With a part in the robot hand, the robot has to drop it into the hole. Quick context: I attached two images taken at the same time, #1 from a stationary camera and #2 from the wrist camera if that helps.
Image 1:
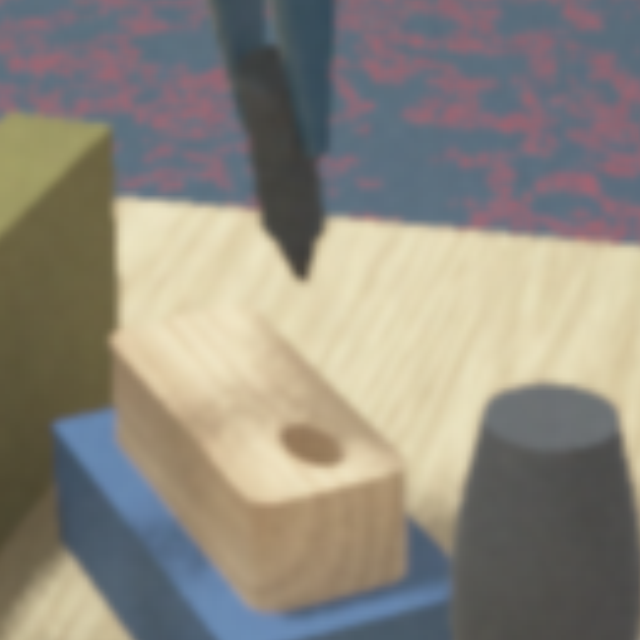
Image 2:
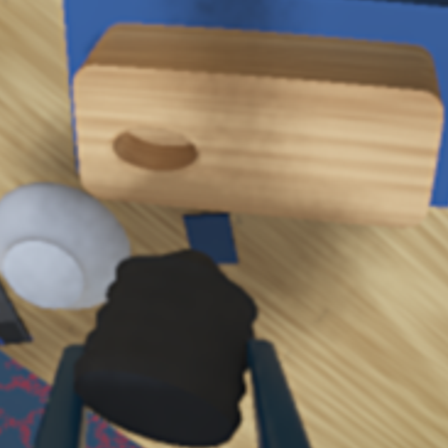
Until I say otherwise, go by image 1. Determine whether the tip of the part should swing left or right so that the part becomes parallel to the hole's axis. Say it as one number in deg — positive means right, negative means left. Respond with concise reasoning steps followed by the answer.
Tip at [301, 275]
30 mm back along its center line: [281, 140]
If it were straight, that would be at [299, 138]
The difference has a component of 17.8 px left
At about 5.08 px/mm, that's 17.8 / 5.08 = 3.5 mm
Its tail end leans asin(3.5 / 30) = 7° that way, so its tip points right
Answer: -7
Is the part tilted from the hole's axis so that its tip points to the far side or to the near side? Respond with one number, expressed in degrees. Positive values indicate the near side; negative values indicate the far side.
-1
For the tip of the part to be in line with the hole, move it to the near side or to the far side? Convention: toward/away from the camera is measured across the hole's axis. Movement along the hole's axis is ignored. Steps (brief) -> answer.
Image 1: tip at [301, 275], hole at [311, 442]
Image 2: tip at [196, 257], hole at [153, 152]
Let g be the gap along the axis, d the offset away from image 1's camera, and s the offset to the right in image 1
s ≈ -1.5 mm
In image 1 it looks 33.3 mm out along the axis: 0.87 g + 0.5 d = 33.3
In image 2 it looks 15.9 mm across the axis (right is positive): 1.0 d - 0.05 s = 15.9
Solving: g = 29.2 mm, d = 15.8 mm
Answer: near side
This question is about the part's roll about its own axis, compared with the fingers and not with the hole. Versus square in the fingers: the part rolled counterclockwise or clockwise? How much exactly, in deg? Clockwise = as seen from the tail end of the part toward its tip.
clockwise, 18°
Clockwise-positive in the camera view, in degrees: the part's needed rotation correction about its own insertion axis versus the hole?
-17°
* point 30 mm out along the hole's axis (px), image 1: [309, 307]
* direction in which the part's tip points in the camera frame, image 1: [0.15, 0.91, 0.39]
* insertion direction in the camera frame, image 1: [0.03, 0.92, 0.38]
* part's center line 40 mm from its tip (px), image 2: [159, 389]
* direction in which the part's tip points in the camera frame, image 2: [0.18, -0.43, 0.88]
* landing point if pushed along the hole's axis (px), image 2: [219, 178]
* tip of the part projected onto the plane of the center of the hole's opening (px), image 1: [303, 403]
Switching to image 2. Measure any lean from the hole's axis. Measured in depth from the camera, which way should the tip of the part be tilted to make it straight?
Toward the camera
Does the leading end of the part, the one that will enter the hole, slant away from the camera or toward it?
away
